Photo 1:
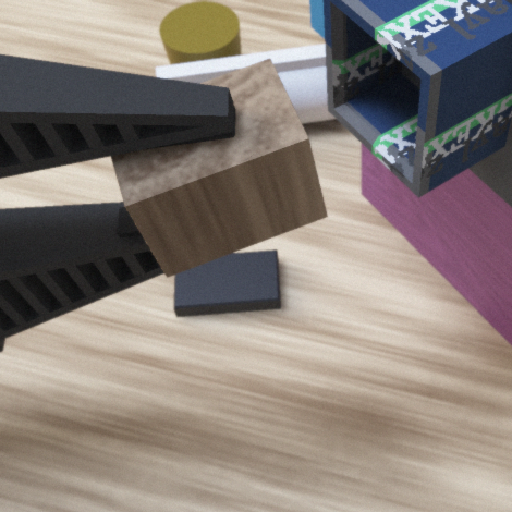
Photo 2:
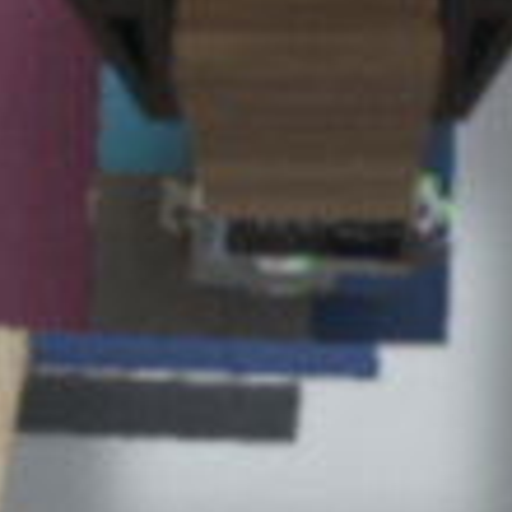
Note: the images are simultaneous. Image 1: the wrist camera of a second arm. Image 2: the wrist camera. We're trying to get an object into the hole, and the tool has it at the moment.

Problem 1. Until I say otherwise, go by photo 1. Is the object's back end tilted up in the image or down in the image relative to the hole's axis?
up

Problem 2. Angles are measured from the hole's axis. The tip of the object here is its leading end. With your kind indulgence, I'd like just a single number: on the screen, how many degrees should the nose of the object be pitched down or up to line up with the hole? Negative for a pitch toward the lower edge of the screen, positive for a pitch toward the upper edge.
+8°

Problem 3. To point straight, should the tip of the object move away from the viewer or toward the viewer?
away

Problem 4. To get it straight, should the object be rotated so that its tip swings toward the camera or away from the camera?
Away from the camera

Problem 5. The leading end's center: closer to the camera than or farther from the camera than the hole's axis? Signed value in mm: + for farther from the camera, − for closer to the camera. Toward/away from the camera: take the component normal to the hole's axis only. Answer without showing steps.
+4.2

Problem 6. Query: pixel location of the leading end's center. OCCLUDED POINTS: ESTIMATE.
[299, 139]

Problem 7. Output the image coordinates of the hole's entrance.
[372, 95]

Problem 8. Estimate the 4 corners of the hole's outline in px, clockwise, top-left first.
[335, 13], [414, 81], [407, 172], [338, 107]

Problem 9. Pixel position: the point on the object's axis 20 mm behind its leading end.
[203, 175]

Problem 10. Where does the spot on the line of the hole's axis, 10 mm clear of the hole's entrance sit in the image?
[331, 117]

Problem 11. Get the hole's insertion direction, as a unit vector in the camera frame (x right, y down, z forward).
[0.80, -0.51, 0.31]

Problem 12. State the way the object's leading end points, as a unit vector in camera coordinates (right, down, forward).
[0.93, -0.36, 0.07]

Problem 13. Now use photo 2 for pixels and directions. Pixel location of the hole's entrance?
[319, 167]

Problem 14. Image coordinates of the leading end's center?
[306, 128]

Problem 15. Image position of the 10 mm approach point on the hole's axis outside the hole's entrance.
[329, 155]

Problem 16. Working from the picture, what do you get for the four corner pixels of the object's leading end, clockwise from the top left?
[211, 44], [400, 44], [407, 219], [204, 219]

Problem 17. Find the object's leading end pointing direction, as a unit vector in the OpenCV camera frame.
[-0.02, 0.32, 0.95]

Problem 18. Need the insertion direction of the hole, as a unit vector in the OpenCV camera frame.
[-0.13, 0.04, 0.99]

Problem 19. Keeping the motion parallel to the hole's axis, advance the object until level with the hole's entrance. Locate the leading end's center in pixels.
[291, 149]

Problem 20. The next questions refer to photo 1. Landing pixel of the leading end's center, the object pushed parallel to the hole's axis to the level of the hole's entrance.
[366, 103]

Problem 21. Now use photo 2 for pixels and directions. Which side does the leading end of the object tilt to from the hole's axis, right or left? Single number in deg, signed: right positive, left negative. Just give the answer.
+6

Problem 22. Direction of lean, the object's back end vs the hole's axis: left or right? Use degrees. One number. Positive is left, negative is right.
+6
